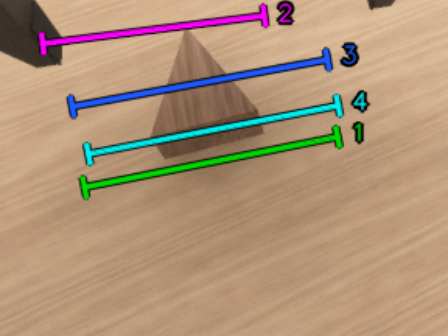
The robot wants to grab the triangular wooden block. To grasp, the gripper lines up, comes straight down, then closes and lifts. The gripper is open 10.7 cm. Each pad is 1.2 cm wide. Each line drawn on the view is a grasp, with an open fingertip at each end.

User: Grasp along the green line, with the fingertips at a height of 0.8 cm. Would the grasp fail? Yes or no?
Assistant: Yes
